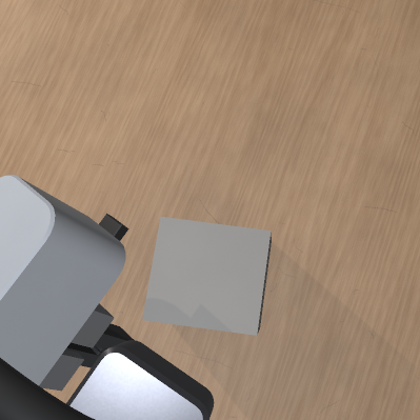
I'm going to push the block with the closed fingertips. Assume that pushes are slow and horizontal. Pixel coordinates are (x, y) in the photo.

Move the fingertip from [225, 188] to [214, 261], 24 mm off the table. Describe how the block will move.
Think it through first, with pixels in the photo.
In the photo, it goes mostly down.
The center of mass is at [213, 276].
The push's line passes through the center of mass.
Pushing down, through the center of mass, slides it with almost no turn.
Answer: It slides along with almost no turn.
